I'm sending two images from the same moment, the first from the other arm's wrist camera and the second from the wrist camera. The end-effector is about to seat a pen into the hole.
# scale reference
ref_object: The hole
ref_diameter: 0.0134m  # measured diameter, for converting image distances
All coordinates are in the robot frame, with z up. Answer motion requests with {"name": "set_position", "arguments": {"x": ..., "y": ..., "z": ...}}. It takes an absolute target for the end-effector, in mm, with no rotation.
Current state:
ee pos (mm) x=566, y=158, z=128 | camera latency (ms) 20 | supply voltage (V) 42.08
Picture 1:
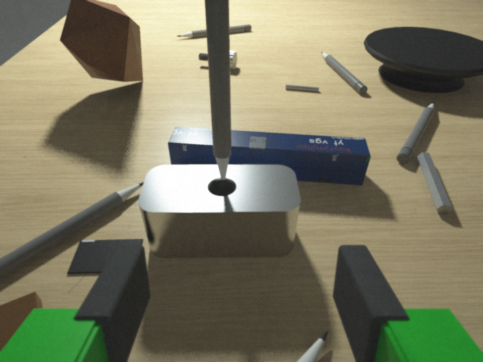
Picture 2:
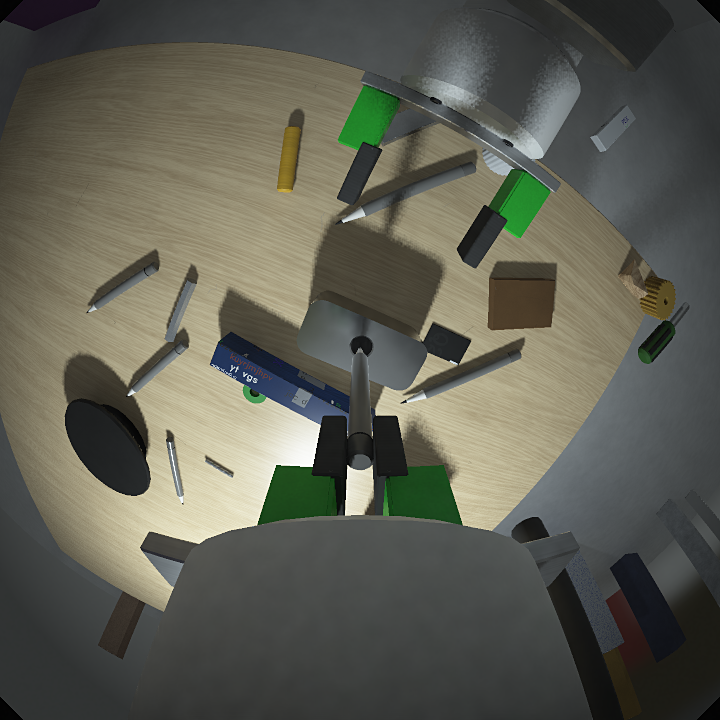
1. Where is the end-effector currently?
x=566, y=158, z=128

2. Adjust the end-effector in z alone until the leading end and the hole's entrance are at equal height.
{"name": "set_position", "arguments": {"x": 566, "y": 158, "z": 128}}
